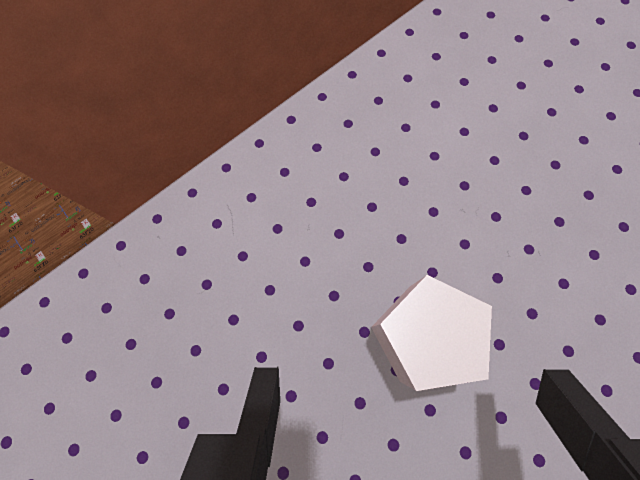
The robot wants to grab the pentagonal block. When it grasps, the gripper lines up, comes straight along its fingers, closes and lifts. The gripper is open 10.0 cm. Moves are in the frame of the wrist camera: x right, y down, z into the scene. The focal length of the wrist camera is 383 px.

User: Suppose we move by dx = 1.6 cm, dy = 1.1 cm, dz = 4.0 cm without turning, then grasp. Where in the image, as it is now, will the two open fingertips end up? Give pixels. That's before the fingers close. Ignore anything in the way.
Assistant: (321, 376) and (525, 377)

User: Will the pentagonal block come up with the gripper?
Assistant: Yes.

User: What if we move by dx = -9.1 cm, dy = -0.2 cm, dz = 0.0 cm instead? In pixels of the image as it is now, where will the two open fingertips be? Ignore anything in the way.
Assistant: (45, 378) and (301, 380)

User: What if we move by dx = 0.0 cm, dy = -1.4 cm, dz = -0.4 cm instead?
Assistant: (278, 350) and (545, 352)
